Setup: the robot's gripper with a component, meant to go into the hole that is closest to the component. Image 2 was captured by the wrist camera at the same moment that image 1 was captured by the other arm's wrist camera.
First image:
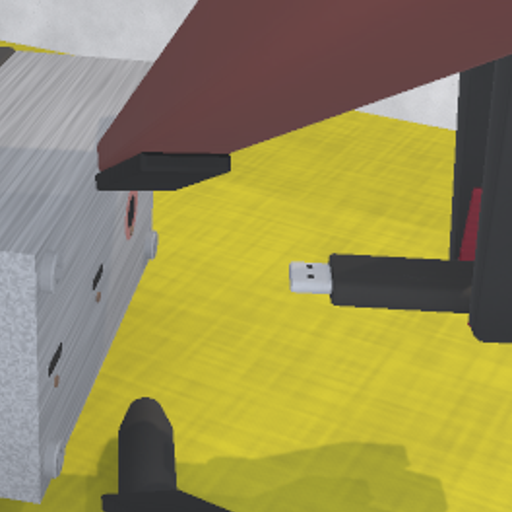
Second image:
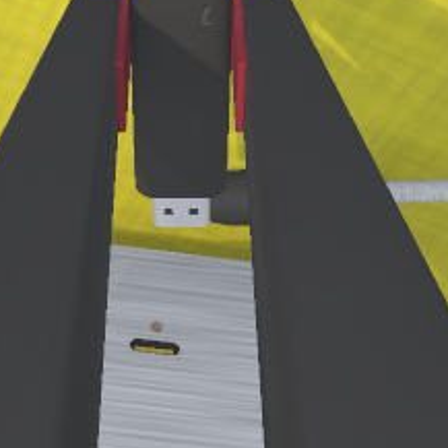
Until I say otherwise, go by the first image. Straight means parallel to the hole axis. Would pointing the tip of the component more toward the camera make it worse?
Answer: Yes

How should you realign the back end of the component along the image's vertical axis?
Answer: Tilt it down

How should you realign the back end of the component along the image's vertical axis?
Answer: Tilt it down

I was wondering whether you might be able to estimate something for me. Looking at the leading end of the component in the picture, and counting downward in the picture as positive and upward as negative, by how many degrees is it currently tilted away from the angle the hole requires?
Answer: +4°

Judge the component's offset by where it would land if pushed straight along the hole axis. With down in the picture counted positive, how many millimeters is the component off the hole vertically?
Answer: -4 mm

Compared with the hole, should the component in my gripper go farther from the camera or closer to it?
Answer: It should go farther from the camera.

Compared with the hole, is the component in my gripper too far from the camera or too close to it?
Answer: It's too close to the camera.
